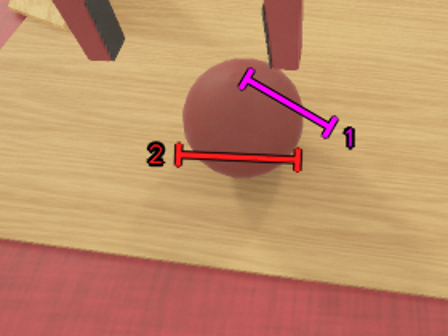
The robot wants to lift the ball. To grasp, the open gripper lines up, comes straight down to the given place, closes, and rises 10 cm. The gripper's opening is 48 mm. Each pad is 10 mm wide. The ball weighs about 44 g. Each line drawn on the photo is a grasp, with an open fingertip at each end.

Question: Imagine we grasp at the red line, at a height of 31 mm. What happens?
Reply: A finger catches its edge, and pushes it aside.
